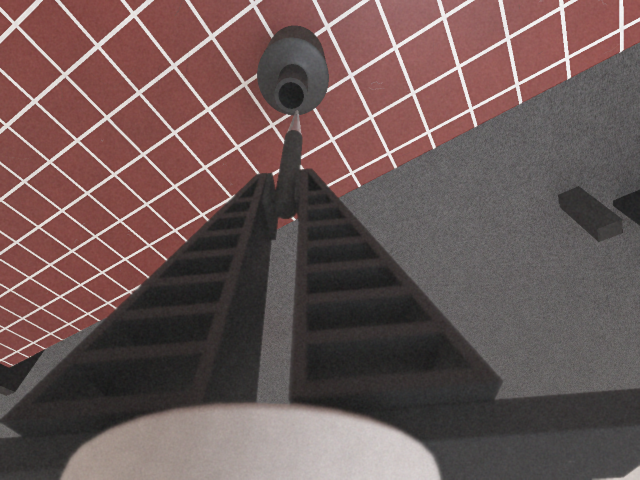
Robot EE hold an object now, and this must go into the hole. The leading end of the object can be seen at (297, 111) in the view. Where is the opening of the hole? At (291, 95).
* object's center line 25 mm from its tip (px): (295, 126)
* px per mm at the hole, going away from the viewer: 1.7
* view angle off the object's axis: 19°

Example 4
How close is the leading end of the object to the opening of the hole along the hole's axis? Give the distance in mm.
Unclear when looking along the axis: probably 0 to 20 mm. A side view would help.
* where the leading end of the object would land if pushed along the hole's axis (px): (297, 105)

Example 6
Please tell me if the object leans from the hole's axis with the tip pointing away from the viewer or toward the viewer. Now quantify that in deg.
2° toward

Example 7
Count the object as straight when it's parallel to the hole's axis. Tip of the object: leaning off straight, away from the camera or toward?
Toward

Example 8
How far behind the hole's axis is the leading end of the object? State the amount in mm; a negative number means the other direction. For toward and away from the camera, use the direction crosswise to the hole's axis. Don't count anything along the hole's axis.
5.2

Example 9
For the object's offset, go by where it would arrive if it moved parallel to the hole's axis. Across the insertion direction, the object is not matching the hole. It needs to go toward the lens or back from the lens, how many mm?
Toward the lens, 5.2 mm.

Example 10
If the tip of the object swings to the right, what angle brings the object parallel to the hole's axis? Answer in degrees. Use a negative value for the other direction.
-1
